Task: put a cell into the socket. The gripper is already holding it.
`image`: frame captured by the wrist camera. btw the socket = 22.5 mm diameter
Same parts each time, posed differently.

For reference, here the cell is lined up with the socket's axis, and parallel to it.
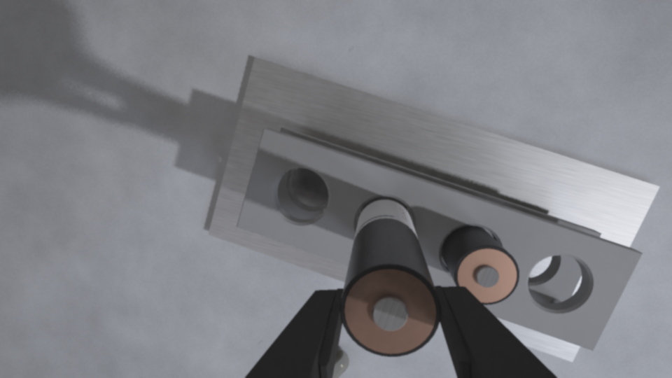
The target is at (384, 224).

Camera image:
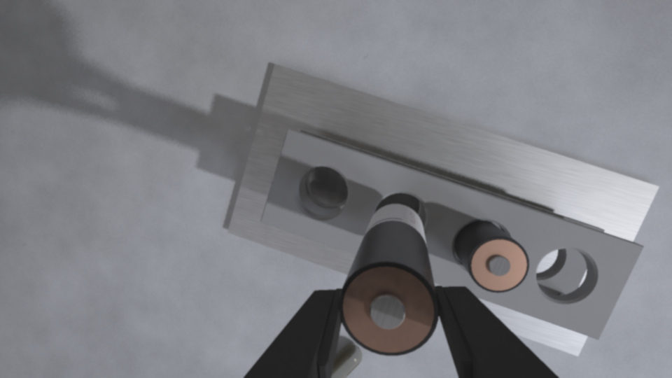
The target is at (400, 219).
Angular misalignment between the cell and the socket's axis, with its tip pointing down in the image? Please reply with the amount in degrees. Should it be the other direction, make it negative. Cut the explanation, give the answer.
0

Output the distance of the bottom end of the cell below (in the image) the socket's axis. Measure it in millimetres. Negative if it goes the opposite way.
2

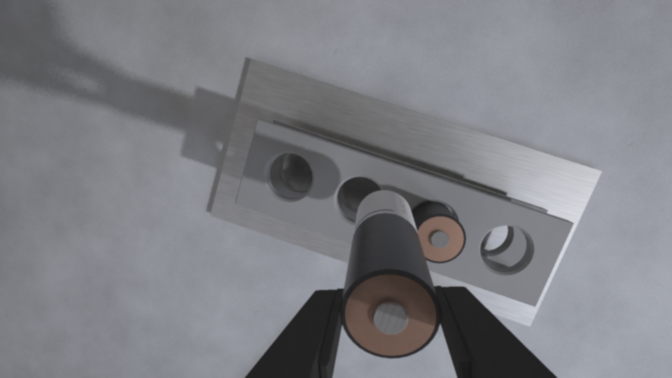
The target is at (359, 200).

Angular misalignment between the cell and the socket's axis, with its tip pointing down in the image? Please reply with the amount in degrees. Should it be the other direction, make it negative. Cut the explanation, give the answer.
-4

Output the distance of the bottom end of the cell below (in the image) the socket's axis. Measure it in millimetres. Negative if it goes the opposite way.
0

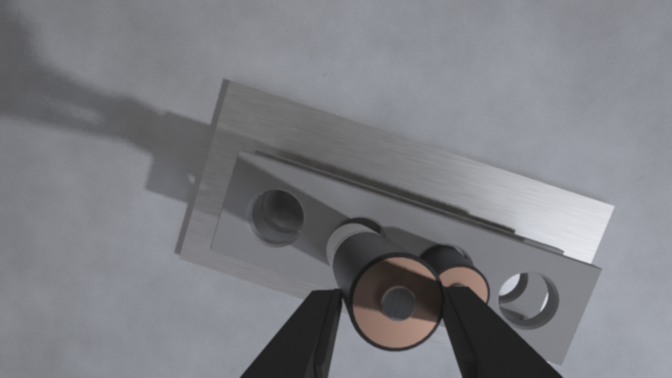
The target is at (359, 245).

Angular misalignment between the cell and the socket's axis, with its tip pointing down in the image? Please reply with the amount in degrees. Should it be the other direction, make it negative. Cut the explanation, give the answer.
6

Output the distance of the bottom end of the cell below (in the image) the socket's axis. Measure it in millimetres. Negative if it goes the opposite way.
1

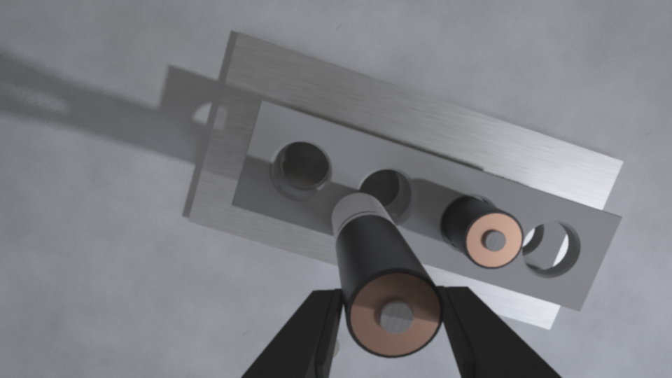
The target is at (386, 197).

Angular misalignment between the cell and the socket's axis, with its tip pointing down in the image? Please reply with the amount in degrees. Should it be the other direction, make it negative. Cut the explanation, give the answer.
-3

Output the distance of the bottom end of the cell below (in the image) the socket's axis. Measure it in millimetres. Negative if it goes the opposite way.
8

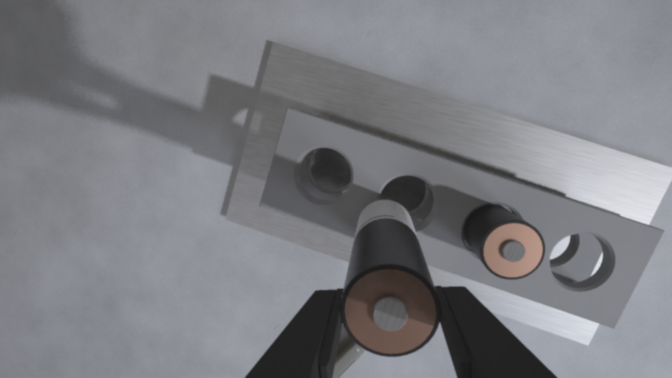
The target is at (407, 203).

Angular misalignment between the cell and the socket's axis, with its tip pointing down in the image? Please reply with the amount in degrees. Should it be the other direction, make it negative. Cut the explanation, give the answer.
0

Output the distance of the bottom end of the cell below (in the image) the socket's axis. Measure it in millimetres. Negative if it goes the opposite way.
8

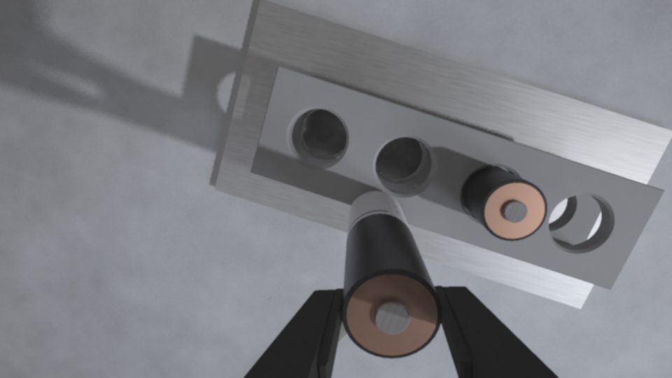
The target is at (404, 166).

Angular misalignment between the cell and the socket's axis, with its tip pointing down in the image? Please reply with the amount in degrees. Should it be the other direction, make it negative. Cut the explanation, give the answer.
0

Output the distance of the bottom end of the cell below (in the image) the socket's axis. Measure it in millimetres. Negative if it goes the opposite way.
19

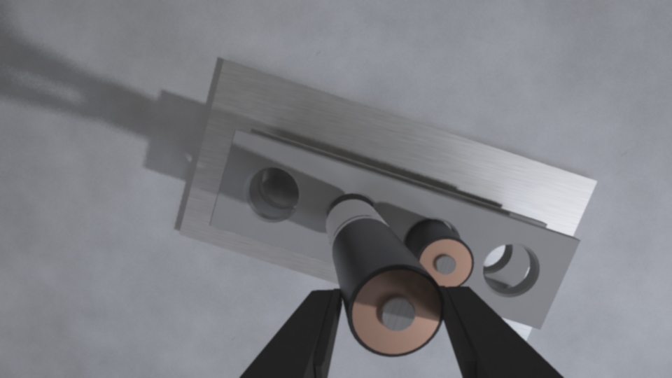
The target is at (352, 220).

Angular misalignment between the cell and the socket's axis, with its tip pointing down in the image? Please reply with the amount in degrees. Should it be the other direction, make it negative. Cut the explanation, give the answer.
0

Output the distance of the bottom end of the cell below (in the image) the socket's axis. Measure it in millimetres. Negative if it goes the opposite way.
-1
